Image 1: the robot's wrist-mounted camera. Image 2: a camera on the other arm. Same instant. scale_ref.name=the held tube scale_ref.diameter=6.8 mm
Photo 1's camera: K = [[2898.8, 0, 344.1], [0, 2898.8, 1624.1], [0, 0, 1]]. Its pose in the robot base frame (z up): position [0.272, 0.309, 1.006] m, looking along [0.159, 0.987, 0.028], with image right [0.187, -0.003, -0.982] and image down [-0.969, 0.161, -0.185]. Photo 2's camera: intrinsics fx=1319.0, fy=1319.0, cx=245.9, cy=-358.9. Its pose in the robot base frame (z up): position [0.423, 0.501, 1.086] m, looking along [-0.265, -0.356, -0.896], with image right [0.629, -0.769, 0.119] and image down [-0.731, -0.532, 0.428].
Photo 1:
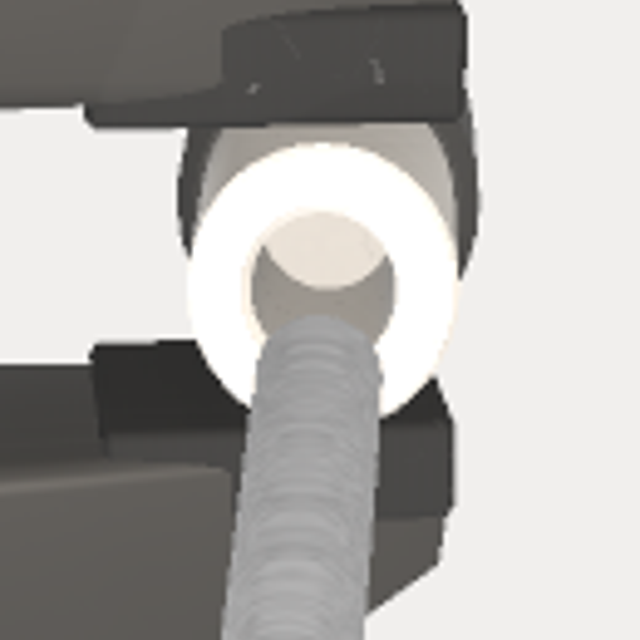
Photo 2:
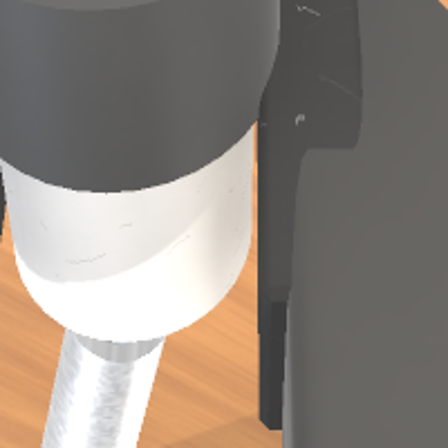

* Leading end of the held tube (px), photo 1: (319, 377)
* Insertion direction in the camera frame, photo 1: [0.01, -0.66, 0.76]
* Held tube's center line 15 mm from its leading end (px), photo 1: (303, 532)
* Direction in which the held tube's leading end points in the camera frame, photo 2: [0.19, -0.84, -0.51]
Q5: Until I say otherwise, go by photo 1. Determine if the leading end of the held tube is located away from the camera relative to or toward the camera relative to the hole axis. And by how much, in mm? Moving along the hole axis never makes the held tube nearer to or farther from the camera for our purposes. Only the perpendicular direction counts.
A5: Away, 1.4 mm
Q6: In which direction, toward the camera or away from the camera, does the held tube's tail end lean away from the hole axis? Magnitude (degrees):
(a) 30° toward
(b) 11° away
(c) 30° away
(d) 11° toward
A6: b
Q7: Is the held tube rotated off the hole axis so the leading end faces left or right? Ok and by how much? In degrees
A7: Right, 1°
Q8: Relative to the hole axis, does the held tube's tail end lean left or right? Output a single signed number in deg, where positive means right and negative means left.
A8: -1
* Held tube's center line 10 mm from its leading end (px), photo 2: (100, 394)
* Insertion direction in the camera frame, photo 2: [0.00, -0.84, -0.55]
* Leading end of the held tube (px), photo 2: (119, 312)
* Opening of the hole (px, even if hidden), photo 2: (134, 228)
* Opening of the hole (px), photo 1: (323, 293)
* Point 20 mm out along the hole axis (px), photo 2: (146, 392)
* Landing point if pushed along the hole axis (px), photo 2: (111, 229)
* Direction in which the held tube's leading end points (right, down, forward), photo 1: [0.05, -0.78, 0.62]
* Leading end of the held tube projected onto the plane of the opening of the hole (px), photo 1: (322, 320)
